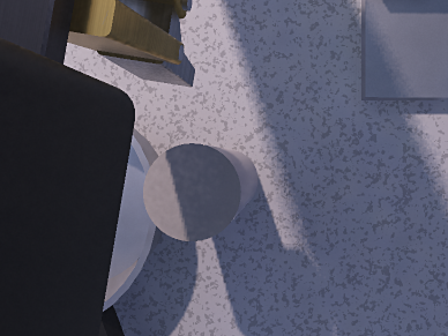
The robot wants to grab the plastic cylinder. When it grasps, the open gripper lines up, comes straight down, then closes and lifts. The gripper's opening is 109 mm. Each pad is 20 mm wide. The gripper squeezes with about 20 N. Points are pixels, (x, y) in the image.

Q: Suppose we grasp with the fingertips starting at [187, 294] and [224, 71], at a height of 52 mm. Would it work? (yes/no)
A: yes
